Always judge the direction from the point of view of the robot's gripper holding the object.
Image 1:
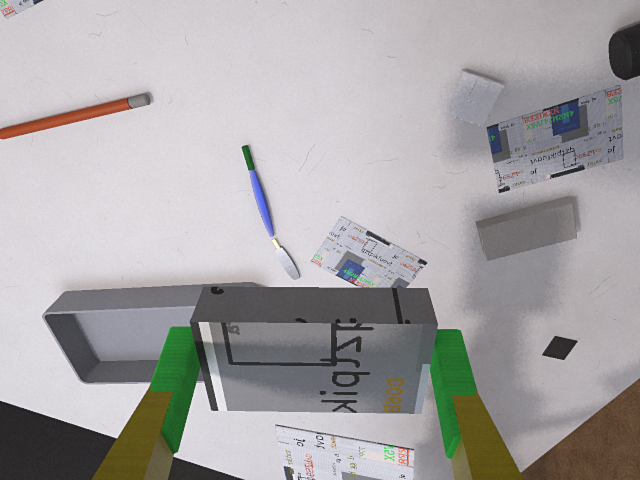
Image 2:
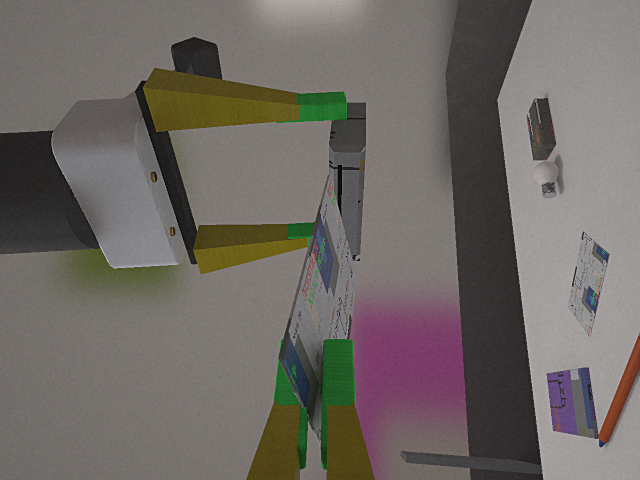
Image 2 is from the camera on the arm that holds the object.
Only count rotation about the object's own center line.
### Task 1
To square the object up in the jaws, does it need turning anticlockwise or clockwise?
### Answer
clockwise

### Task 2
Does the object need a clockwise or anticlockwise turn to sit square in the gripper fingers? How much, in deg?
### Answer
clockwise, 13°
